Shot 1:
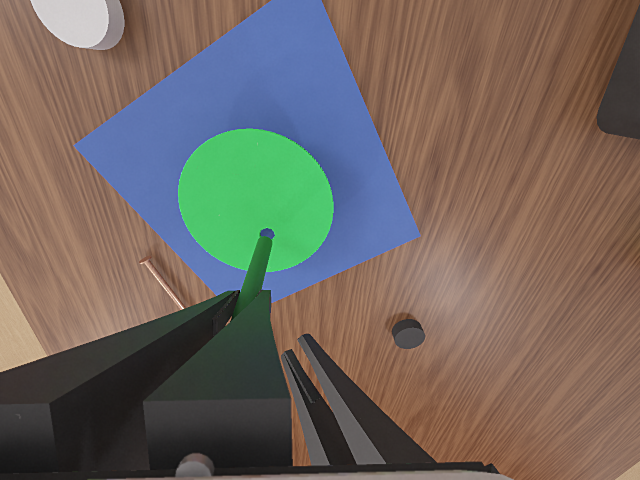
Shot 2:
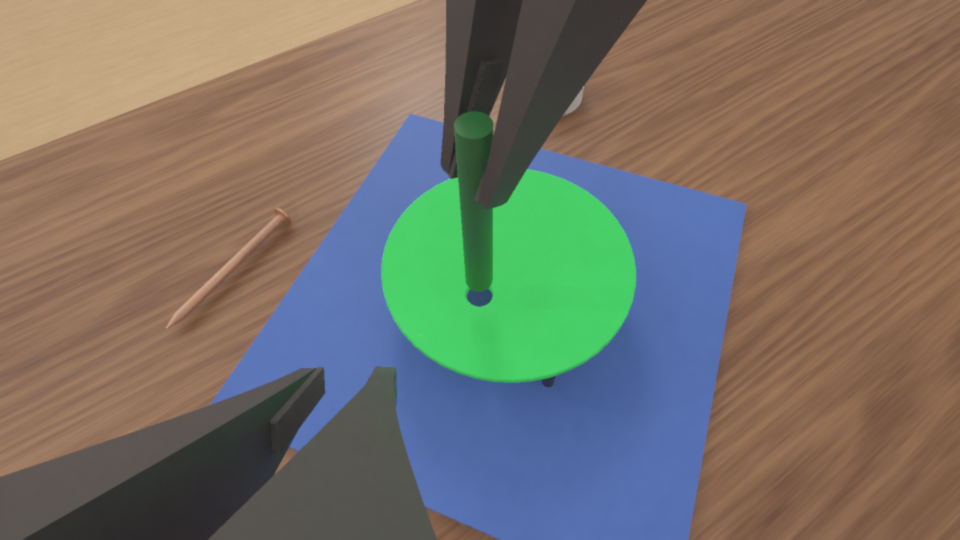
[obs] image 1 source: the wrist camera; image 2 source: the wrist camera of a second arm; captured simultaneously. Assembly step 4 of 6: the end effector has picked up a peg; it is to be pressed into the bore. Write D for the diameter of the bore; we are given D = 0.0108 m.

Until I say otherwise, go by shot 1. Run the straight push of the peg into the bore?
Yes. It's lined up and straight, so guide it straight in.
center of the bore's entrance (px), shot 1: (267, 235)
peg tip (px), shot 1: (265, 242)
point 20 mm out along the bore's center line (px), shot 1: (263, 249)
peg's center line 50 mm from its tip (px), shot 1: (251, 289)
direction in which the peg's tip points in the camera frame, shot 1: [-0.02, -0.49, 0.87]
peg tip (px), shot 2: (479, 279)
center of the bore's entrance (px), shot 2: (479, 294)
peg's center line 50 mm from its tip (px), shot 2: (476, 194)
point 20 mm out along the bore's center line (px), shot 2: (478, 267)
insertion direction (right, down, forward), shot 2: [0.02, 0.54, 0.84]
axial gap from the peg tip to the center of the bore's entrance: 11.3 mm
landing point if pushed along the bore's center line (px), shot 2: (479, 294)
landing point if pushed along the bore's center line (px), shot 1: (267, 235)
